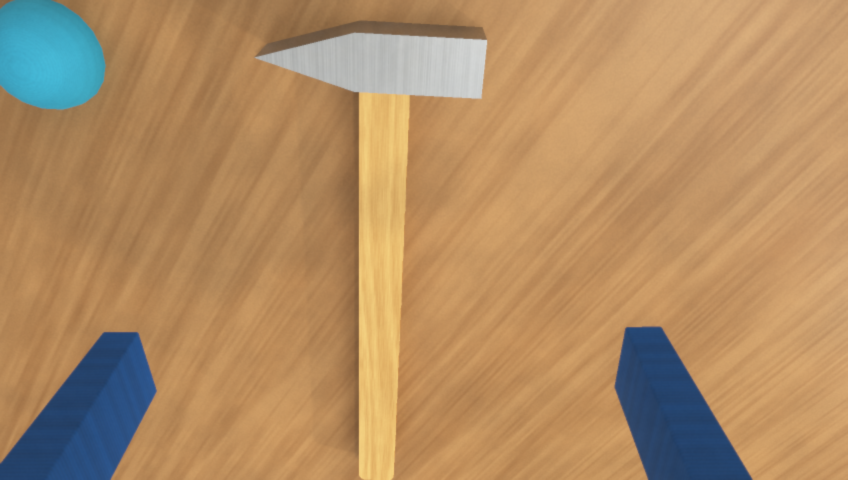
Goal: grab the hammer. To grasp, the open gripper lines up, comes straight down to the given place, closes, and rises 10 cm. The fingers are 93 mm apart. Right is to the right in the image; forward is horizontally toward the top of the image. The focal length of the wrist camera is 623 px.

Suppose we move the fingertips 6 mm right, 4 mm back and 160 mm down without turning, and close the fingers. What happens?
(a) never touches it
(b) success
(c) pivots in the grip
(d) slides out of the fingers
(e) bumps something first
b

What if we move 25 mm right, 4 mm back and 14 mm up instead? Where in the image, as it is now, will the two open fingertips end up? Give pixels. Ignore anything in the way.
(259, 429) and (773, 425)
